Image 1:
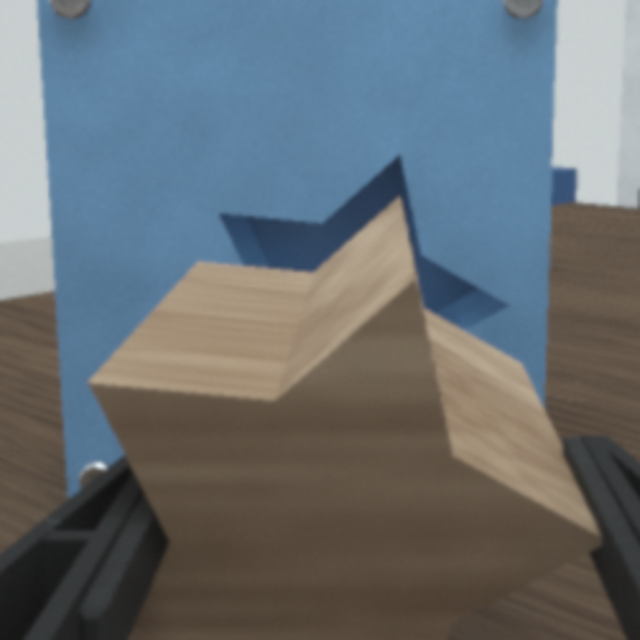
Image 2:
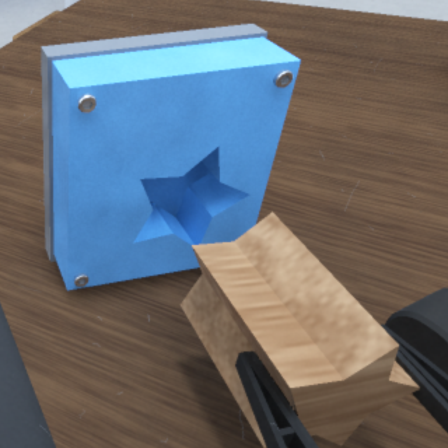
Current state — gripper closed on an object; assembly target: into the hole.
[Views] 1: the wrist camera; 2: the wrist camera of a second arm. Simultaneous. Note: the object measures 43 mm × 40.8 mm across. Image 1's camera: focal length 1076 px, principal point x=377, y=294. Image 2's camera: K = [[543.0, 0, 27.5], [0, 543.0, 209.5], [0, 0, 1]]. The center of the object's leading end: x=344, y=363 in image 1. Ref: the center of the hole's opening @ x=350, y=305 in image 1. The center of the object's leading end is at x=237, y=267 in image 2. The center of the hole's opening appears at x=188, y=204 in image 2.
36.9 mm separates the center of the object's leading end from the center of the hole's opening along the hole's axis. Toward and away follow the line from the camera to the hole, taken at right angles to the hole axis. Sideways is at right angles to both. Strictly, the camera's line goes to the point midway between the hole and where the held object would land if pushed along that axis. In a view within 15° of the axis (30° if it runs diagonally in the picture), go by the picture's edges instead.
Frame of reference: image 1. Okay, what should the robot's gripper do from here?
It's lined up and straight, so push it straight in.
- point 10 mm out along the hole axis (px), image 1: x=348, y=320
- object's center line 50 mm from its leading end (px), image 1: x=327, y=528
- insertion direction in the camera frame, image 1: [0.00, -0.21, 0.98]
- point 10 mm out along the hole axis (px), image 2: x=200, y=219
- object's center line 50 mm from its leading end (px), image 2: x=336, y=397
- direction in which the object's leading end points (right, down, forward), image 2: [-0.20, -0.58, 0.79]
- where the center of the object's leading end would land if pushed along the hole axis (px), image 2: x=188, y=202
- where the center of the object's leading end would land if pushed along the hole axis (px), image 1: x=351, y=301
